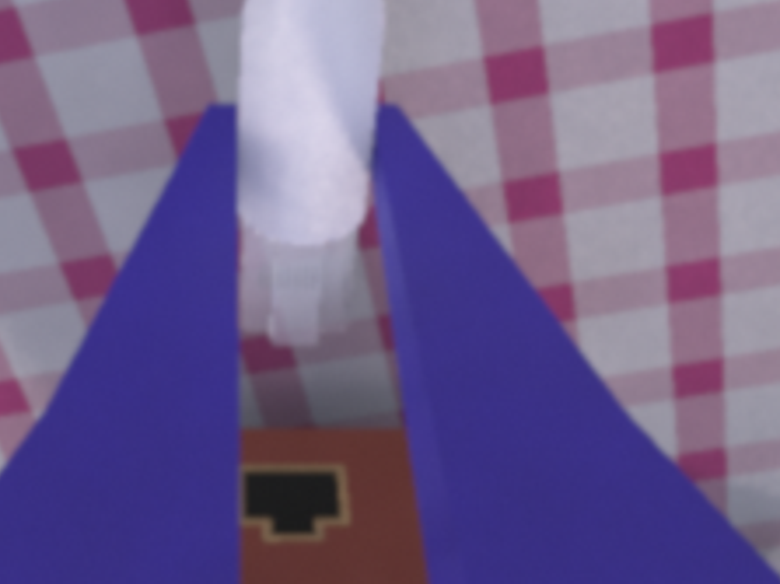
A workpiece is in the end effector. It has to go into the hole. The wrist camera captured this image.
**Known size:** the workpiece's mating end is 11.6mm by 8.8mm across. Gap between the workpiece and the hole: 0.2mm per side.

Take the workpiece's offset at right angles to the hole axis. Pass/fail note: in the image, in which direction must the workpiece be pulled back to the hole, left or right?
Right

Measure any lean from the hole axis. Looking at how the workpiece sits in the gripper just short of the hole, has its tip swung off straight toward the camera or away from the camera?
Its tip has swung 3° toward the camera.

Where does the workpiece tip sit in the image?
(292, 311)

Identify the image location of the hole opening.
(291, 494)

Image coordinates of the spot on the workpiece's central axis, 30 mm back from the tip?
(308, 84)

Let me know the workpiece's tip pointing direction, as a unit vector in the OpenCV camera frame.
[-0.03, 0.86, 0.50]

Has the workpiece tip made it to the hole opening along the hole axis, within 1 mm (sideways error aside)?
No

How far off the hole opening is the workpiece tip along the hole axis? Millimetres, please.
30.0 mm

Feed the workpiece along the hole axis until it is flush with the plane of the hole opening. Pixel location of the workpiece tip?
(284, 484)

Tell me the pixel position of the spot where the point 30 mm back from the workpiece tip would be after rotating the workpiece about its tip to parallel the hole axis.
(302, 94)
